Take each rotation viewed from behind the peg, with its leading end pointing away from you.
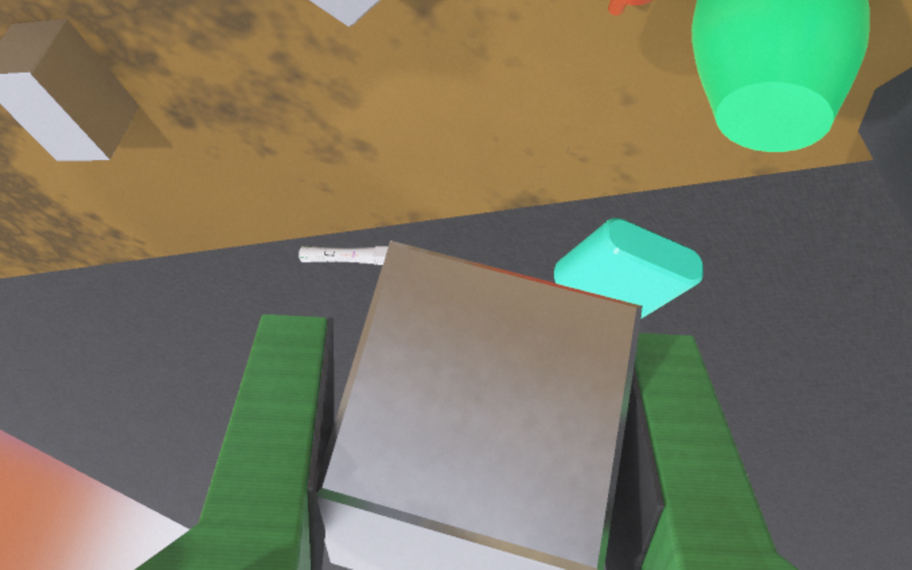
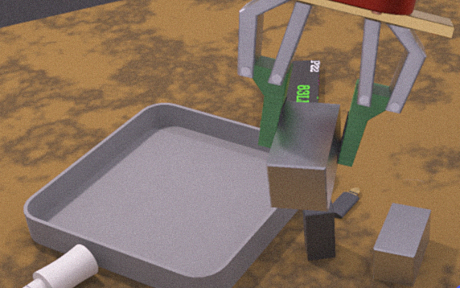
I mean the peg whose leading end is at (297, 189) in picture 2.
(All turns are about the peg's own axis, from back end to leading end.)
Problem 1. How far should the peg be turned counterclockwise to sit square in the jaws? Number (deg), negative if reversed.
13
